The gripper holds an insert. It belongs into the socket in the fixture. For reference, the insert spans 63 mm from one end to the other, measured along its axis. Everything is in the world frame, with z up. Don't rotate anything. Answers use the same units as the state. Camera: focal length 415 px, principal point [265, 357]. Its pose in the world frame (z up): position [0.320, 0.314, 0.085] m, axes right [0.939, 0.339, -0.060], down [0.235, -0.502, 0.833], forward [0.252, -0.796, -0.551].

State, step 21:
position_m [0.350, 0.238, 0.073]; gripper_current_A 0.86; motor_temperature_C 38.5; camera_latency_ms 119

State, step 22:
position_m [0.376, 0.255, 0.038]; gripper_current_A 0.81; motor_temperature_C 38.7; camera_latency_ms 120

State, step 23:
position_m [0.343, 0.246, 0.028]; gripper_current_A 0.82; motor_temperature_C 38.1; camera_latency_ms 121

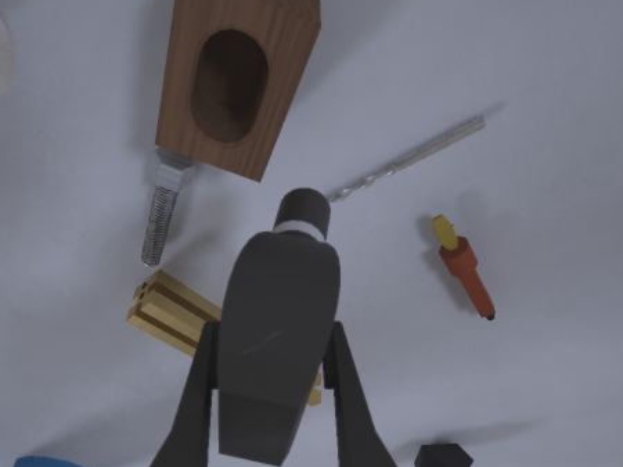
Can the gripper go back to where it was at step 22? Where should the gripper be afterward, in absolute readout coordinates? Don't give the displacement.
[0.376, 0.255, 0.038]

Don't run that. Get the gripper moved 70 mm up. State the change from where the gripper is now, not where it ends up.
[0.000, 0.000, 0.070]
